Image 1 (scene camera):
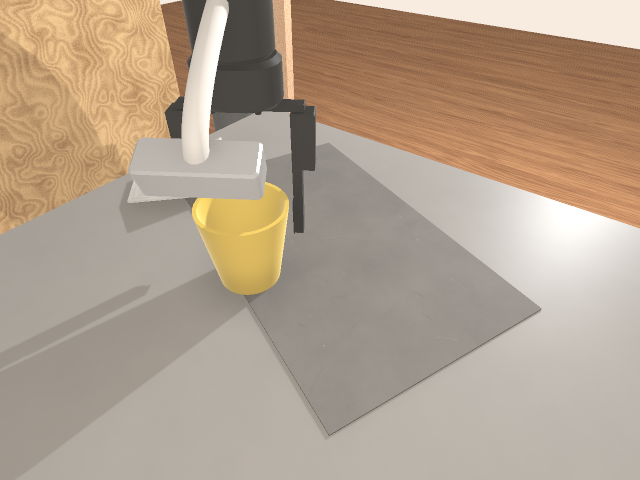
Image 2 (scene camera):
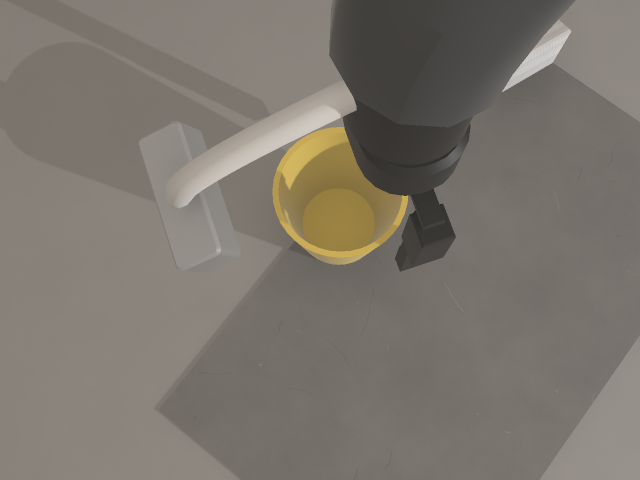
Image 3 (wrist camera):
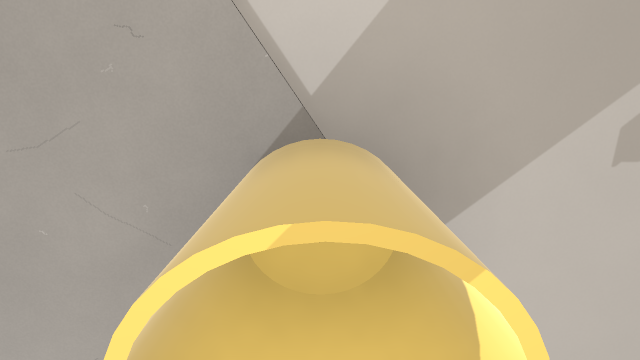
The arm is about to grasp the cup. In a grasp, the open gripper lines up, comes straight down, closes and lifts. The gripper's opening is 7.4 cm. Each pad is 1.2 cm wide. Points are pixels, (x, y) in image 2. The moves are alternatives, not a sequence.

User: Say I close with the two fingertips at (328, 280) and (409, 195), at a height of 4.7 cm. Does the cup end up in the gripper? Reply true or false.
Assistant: false

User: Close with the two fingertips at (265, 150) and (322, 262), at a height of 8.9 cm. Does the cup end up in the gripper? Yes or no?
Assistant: No
